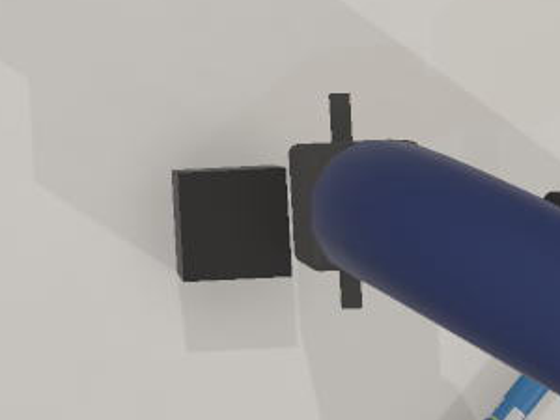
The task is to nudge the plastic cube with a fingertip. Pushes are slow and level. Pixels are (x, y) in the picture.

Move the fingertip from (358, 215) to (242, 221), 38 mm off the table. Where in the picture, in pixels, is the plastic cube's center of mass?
(230, 221)

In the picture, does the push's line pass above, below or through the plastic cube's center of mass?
Through it

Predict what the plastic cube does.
It slides along with almost no turn.
